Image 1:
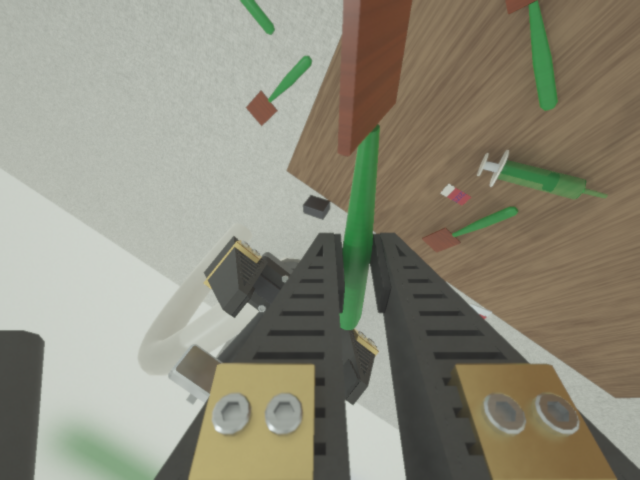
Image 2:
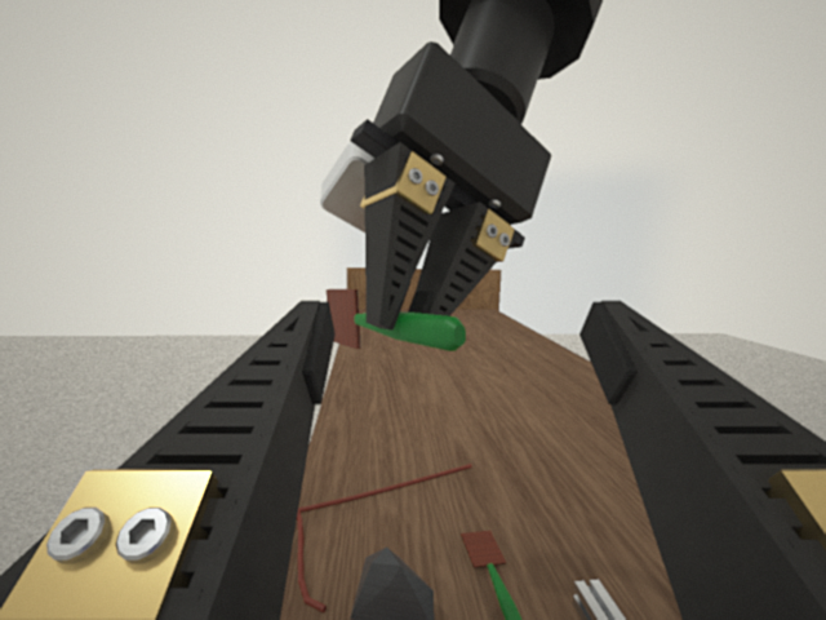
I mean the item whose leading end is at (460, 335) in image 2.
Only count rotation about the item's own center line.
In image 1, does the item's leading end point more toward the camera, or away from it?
Away

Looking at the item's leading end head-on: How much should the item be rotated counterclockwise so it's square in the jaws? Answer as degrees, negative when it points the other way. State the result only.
-27

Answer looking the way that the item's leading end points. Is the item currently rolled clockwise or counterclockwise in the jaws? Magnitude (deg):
27° clockwise
